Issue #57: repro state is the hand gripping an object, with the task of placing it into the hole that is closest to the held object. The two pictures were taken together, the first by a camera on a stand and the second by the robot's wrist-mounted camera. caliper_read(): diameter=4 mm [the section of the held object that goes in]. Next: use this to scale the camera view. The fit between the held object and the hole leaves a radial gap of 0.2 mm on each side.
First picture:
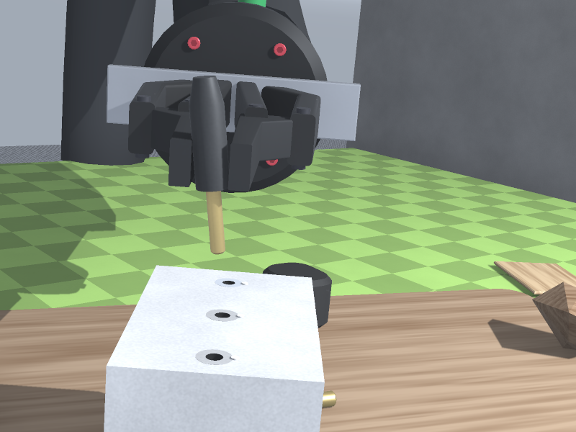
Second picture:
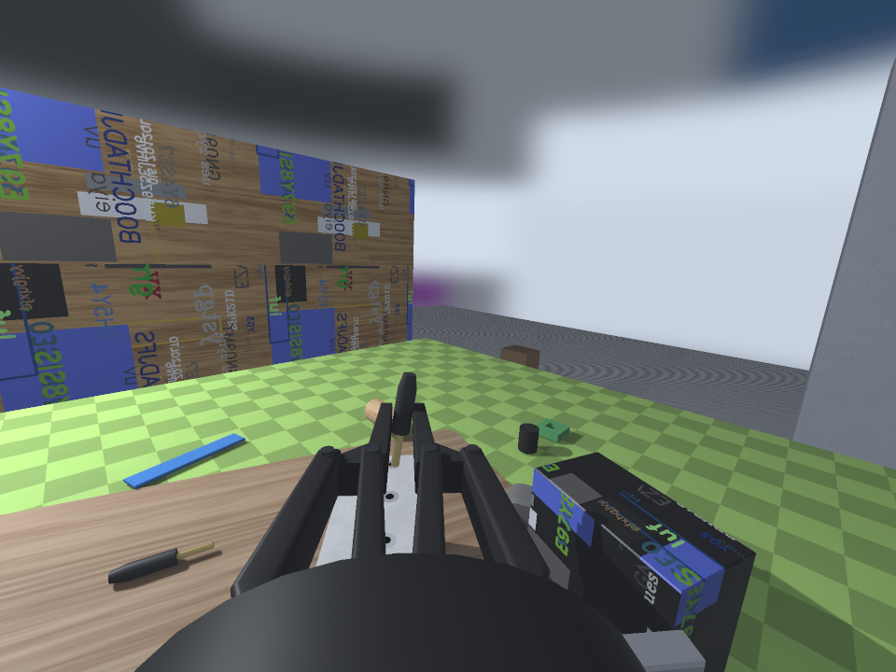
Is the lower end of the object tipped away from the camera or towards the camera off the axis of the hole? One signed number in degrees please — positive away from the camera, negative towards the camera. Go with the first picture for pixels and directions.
2
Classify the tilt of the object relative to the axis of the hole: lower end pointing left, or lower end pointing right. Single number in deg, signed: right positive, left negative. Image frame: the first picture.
8
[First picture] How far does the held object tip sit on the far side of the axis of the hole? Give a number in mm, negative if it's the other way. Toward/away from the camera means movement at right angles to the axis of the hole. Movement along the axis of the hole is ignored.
0.6
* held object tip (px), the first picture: [218, 252]
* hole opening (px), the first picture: [222, 315]
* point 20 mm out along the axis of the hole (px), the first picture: [227, 244]
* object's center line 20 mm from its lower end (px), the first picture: [212, 180]
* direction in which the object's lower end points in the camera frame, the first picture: [0.05, 0.96, 0.27]
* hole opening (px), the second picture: [389, 496]
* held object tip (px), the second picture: [394, 465]
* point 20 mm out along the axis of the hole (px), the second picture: [389, 460]
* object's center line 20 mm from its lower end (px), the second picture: [401, 427]
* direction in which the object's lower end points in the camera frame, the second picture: [-0.17, 0.97, 0.17]
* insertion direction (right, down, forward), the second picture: [-0.04, 0.97, 0.22]
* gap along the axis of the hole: 17.5 mm
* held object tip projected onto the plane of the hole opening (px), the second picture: [394, 496]
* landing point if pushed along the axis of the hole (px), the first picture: [213, 314]
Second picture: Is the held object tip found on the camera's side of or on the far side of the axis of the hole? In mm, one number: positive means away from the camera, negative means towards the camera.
-0.6
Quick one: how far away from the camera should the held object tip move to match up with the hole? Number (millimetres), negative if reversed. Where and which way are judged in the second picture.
0.6
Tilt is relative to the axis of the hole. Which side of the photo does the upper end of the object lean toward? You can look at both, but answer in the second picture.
The right.
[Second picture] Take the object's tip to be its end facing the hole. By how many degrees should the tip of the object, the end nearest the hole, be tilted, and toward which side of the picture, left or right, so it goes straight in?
8° to the right
